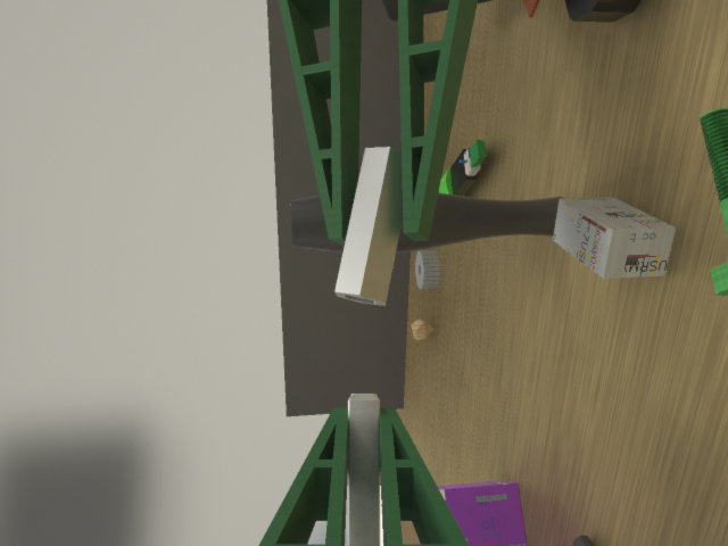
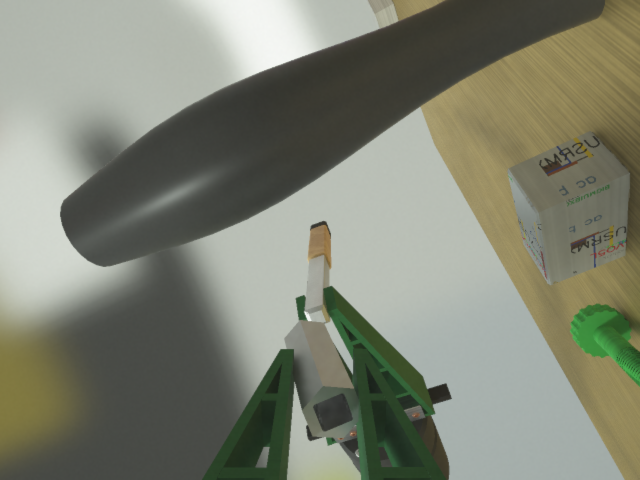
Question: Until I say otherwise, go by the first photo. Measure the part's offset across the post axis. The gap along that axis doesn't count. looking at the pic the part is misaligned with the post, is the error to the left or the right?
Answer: to the left
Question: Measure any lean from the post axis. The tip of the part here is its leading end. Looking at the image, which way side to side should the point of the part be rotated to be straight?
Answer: Right
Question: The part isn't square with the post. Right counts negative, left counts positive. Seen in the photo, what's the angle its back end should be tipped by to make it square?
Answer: 11°
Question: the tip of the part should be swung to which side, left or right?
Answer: right
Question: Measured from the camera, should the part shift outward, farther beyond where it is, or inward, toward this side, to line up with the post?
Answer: Inward
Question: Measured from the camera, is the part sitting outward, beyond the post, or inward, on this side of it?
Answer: Outward
